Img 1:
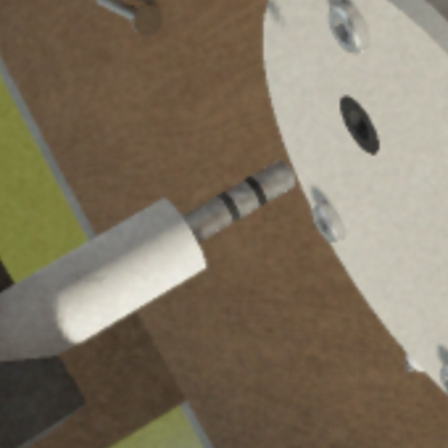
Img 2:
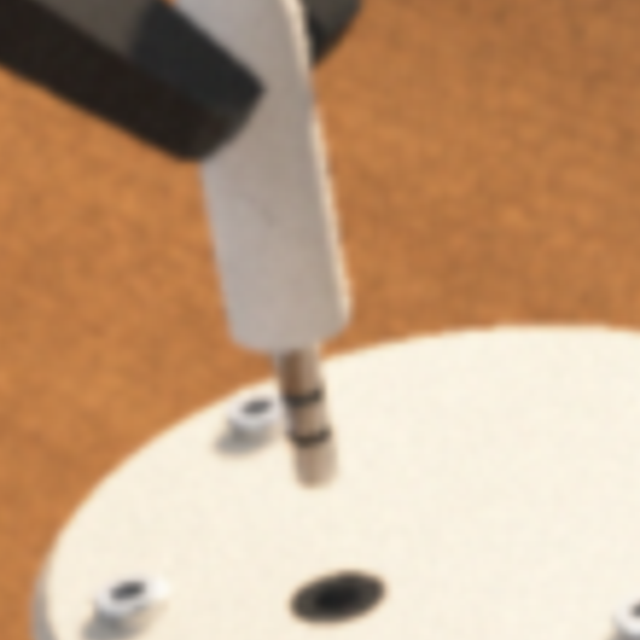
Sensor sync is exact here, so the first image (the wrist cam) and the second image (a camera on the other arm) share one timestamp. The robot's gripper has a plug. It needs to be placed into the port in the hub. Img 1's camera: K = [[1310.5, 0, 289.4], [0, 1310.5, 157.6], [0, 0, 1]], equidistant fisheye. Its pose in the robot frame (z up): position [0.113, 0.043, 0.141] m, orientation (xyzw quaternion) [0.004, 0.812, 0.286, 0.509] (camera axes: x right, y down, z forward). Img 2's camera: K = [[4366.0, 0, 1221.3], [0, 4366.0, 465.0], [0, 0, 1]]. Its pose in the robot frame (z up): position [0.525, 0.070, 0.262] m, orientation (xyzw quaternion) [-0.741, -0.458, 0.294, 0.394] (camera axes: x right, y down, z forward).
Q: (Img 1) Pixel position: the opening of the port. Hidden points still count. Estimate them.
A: [359, 125]
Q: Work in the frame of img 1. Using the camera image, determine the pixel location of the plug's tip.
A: [289, 171]
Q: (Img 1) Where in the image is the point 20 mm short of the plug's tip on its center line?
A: [136, 261]
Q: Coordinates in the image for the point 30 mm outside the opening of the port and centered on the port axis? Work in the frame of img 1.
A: [134, 253]
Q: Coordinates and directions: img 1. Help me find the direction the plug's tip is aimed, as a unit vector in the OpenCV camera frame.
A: [0.83, -0.48, 0.29]
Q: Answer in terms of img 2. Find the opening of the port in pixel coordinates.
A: [338, 598]
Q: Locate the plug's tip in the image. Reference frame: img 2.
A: [318, 481]
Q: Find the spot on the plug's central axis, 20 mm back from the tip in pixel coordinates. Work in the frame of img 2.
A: [277, 250]
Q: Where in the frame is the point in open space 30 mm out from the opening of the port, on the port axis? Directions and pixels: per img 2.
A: [265, 255]
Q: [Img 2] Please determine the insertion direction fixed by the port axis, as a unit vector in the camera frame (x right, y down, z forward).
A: [0.07, 0.85, 0.52]
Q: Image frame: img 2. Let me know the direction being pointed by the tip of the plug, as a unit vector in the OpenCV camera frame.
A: [0.04, 0.85, 0.53]
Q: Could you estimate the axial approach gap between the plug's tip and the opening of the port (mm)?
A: 10.2
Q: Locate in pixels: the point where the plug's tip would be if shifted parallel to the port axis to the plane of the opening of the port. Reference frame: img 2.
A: [342, 594]
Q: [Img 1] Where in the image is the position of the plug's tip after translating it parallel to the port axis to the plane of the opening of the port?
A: [362, 129]
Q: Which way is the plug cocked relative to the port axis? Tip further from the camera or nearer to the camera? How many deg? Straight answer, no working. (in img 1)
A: 2° nearer
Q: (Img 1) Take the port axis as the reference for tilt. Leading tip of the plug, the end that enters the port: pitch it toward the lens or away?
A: Away
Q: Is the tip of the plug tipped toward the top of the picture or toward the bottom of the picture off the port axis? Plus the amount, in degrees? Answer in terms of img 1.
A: 1° up
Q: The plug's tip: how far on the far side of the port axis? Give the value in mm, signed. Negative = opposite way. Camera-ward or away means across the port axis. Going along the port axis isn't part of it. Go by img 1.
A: -0.1
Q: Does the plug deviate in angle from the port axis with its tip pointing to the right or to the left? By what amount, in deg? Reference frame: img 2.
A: 2° left
